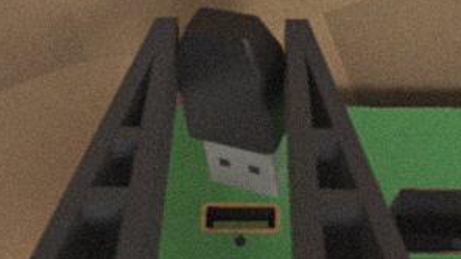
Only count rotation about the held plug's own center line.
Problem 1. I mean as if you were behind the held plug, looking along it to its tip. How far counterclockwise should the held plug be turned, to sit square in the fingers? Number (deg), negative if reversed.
23
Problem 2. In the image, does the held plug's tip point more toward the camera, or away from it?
away
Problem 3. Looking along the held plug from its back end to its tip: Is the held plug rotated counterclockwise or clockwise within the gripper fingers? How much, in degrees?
clockwise, 23°
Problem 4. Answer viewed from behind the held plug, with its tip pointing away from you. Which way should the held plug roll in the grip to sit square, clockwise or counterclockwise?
counterclockwise
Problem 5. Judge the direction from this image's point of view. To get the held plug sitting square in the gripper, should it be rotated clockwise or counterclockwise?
counterclockwise
